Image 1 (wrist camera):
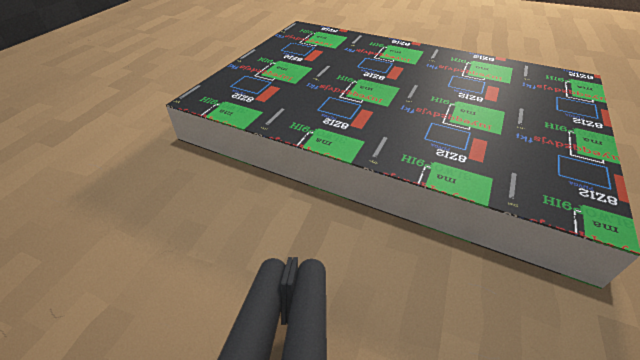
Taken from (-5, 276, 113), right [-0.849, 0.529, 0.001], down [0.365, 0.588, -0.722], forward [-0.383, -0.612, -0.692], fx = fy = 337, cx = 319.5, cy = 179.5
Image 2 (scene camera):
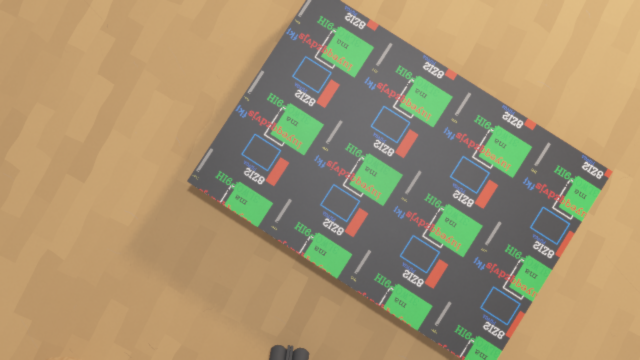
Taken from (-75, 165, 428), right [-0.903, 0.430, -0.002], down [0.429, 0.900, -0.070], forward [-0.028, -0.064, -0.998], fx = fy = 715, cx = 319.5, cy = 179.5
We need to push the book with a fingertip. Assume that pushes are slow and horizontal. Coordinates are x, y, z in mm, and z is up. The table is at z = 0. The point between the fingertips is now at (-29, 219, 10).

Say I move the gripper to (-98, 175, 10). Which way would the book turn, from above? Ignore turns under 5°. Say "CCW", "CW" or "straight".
straight

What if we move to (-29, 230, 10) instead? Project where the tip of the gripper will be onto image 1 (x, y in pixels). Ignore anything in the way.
(308, 298)

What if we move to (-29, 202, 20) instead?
(267, 222)
